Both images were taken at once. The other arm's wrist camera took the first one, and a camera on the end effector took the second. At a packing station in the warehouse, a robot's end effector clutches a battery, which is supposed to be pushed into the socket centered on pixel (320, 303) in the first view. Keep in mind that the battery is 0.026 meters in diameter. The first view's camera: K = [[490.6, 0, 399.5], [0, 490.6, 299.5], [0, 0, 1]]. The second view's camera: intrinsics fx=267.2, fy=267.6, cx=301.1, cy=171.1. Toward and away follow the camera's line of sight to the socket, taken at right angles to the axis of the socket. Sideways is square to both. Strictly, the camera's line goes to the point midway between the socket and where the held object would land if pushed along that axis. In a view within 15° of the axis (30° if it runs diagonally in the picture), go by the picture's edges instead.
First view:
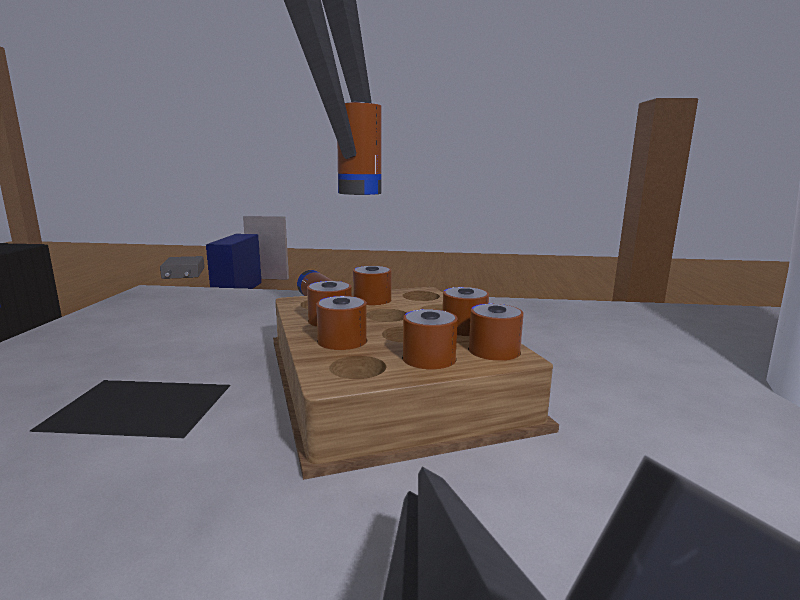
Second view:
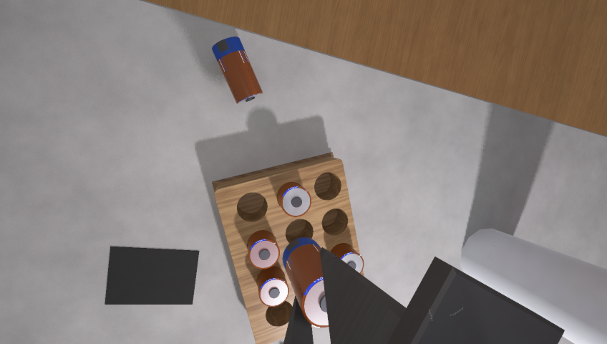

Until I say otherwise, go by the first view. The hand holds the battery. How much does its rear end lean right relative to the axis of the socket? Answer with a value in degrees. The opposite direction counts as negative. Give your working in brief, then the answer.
Leading end at [359, 193]
50 mm back along its center line: [359, 104]
If it were straight, that would be at [358, 104]
The difference has a component of 0.3 px right
At about 1.75 px/mm, that's 0.3 / 1.75 = 0.2 mm
Its rear end leans asin(0.2 / 50) = 0° that way
Answer: 0
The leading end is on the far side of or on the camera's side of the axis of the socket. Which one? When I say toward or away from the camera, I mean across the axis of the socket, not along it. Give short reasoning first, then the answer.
The first view: leading end at [359, 193], socket at [320, 303]
The second view: leading end at [302, 256], socket at [252, 207]
Let g be the gap along the axis, d the offset away from the first view's camera, and s the offset to the right in the first view
s ≈ 26.4 mm
In the first view it looks 65.4 mm out along the axis: 0.96 g + 0.28 d - 0.01 s = 65.4
In the second view it looks 39.1 mm out along the axis: 0.26 g - 0.95 d + 0.18 s = 39.1
Solving: g = 73.1 mm, d = -16.1 mm
Answer: Camera's side
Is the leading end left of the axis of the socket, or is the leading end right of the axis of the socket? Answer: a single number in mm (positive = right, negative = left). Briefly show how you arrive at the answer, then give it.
Leading end at [359, 193], socket at [320, 303]
Gap along the axis ≈ 73.3 mm
Pushed straight in, it lands at [361, 310]
Its miss has a component of 40.6 px right
Scale that way ≈ 1.54 px/mm
Offset = 40.6 / 1.54 = 26.4 mm
Answer: 26.4
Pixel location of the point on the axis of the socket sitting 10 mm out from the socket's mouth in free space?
[320, 289]
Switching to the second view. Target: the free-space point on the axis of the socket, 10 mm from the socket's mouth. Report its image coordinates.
[253, 210]
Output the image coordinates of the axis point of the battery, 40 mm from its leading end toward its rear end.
[321, 290]
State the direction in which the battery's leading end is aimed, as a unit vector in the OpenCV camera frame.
[-0.24, -0.12, 0.96]
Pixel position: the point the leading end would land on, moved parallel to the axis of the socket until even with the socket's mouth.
[282, 222]
